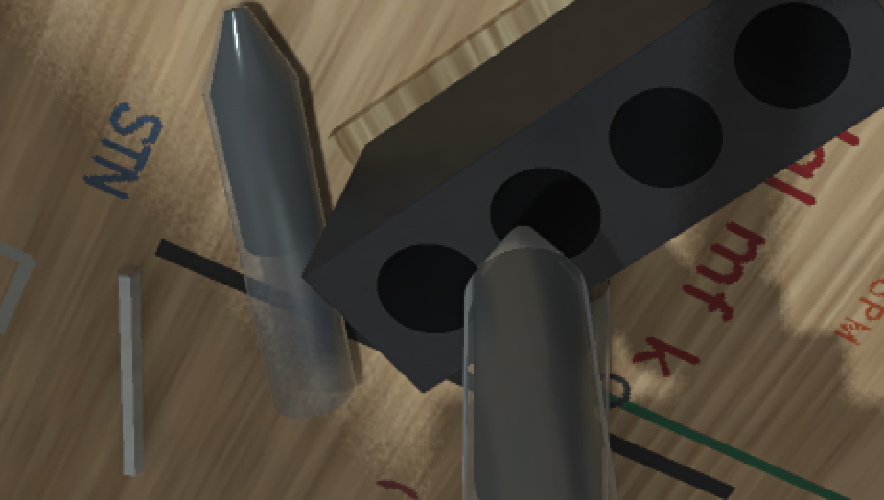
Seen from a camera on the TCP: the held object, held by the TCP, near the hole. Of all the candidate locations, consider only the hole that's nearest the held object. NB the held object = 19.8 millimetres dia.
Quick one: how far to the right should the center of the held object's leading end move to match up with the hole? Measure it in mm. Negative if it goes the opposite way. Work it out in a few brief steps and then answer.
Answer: Tip at (522, 237), hole at (545, 216)
Gap along the axis ≈ 13.3 mm
Pushed straight in, it lands at (530, 198)
Its miss has a component of 18.3 px to the left
Scale that way ≈ 5.43 px/mm
Offset = 18.3 / 5.43 = 3.4 mm
So: 3.4
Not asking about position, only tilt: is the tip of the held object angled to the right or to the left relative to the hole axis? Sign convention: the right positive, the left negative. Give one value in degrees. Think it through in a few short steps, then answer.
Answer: Tip at (522, 237)
50 mm back along its center line: (535, 438)
If it were straight, that would be at (480, 438)
The difference has a component of 55.0 px to the right
At about 7.31 px/mm, that's 55.0 / 7.31 = 7.5 mm
Its tail end leans asin(7.5 / 50) = 9° that way, so its tip points to the left
So: -9
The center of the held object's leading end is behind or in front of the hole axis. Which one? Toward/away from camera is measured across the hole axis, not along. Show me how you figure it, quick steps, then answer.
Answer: Tip at (522, 237), hole at (545, 216)
Gap along the axis ≈ 13.3 mm
Pushed straight in, it lands at (530, 198)
Its miss has a component of 15.1 px toward the viewer
Scale that way ≈ 4.6 px/mm
Offset = 15.1 / 4.6 = 3.3 mm
So: in front
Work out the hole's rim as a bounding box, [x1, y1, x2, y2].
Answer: [489, 167, 601, 262]
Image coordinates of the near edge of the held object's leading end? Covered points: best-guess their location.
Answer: (524, 225)
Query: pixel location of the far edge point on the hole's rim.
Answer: (536, 261)
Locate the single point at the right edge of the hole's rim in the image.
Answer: (600, 225)
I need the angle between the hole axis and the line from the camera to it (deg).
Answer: 33°
